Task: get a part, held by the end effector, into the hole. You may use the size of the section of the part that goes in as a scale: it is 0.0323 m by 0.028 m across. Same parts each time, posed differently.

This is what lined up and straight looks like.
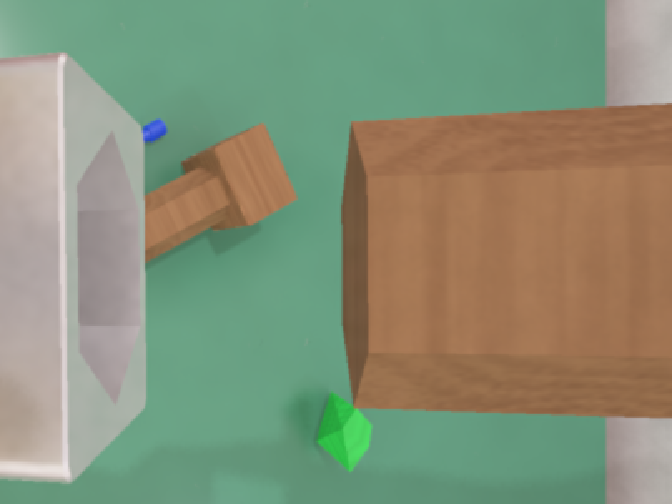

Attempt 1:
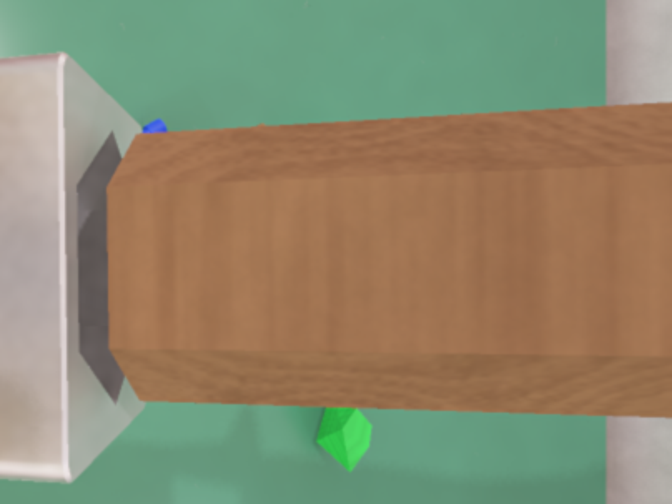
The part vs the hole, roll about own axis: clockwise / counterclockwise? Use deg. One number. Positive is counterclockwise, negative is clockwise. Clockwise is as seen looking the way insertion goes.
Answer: 0

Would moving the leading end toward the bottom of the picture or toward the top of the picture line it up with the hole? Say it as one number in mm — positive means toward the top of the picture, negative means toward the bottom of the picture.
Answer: 0.0

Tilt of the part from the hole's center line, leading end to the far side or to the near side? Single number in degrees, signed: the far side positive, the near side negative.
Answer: 0
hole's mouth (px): (114, 268)
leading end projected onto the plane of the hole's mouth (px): (113, 268)
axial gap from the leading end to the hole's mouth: 3.0 mm

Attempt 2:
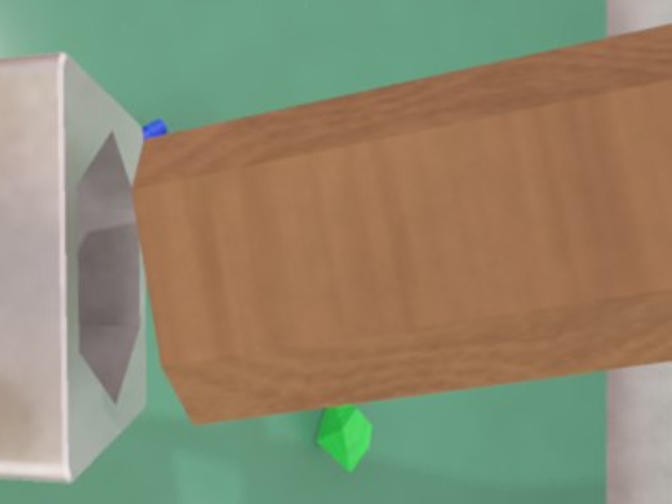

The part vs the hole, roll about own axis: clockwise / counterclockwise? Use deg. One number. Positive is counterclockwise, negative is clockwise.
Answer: -2

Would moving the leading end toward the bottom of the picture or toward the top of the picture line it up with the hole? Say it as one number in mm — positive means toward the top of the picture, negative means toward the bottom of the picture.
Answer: 1.5

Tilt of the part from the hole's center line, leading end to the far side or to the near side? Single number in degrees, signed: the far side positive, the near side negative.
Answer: -2
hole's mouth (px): (114, 268)
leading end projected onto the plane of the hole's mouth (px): (101, 280)
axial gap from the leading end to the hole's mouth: 7.7 mm

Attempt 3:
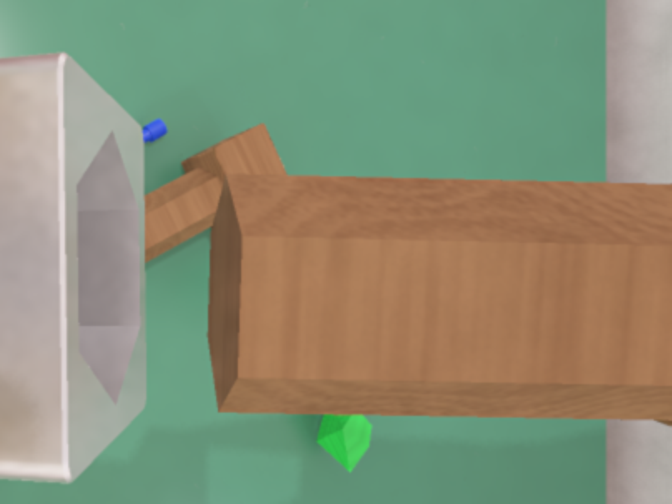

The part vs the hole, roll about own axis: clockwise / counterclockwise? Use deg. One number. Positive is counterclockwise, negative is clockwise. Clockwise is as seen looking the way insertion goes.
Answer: 3

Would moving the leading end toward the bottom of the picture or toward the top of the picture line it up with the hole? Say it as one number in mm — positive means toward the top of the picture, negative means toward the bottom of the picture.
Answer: 3.5

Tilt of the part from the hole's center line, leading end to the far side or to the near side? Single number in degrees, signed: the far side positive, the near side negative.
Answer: -14
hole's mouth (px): (114, 268)
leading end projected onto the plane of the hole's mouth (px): (134, 295)
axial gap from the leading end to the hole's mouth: 12.1 mm

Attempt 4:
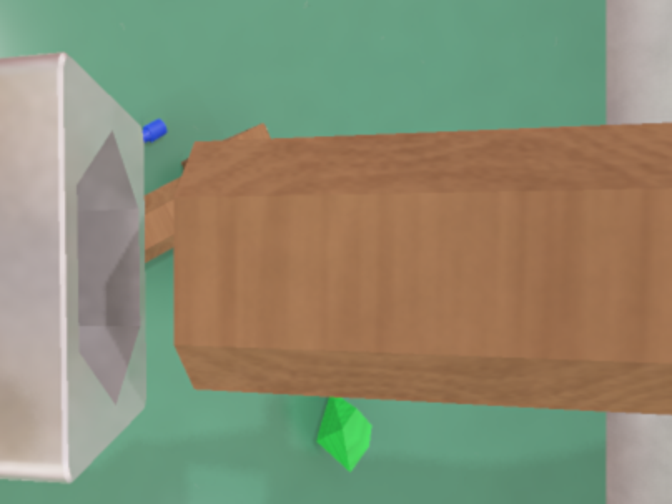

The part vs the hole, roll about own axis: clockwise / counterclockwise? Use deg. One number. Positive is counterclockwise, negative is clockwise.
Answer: 2

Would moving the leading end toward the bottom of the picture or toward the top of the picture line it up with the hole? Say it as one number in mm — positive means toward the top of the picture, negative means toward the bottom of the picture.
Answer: 0.0

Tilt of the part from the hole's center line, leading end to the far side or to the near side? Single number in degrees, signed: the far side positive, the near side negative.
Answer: 2
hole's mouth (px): (114, 268)
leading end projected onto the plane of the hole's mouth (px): (128, 267)
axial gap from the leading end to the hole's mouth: 8.9 mm
